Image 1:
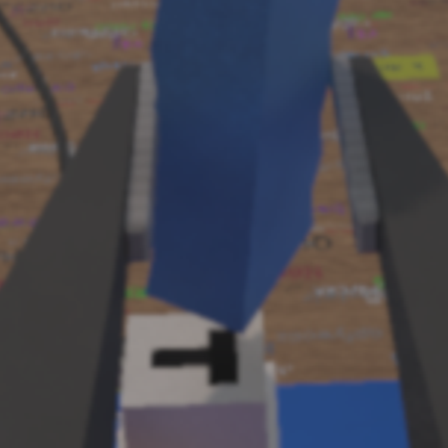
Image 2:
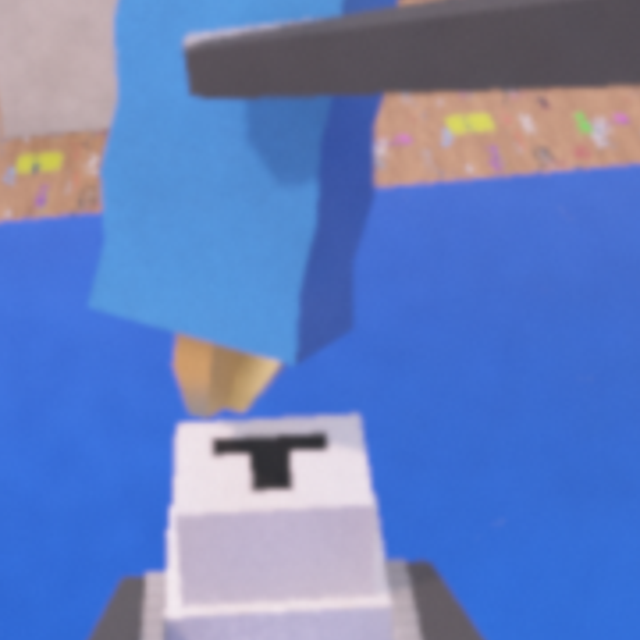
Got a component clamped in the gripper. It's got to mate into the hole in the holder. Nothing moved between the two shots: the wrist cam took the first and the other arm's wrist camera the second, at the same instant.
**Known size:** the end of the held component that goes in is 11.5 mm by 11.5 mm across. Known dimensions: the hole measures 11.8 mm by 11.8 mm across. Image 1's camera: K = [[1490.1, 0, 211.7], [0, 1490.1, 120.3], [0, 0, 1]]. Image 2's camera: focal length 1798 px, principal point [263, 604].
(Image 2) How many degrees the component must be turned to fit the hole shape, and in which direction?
27° counterclockwise

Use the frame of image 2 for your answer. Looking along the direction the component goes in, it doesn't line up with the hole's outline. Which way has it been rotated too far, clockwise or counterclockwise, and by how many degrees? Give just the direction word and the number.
clockwise 27

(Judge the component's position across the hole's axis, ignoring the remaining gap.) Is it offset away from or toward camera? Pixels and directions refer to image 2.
Away

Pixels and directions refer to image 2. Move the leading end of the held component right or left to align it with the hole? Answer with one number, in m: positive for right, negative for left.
0.0055

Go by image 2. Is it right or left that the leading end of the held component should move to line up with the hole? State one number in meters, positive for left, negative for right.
-0.0055

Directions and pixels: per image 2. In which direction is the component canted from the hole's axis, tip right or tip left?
Left

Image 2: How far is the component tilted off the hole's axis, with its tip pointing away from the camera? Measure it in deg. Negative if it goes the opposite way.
-5

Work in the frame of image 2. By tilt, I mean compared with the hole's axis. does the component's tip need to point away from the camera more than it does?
yes
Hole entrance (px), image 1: [194, 357]
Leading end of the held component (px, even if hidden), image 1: [227, 306]
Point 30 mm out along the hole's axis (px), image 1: [182, 169]
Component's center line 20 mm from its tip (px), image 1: [235, 201]
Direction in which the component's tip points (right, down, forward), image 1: [-0.04, 0.75, 0.66]
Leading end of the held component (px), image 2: [211, 408]
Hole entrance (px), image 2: [270, 462]
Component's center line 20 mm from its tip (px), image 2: [235, 211]
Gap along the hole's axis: 0.0039 m
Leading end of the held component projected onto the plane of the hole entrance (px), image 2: [213, 443]
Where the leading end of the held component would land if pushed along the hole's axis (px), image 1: [228, 329]
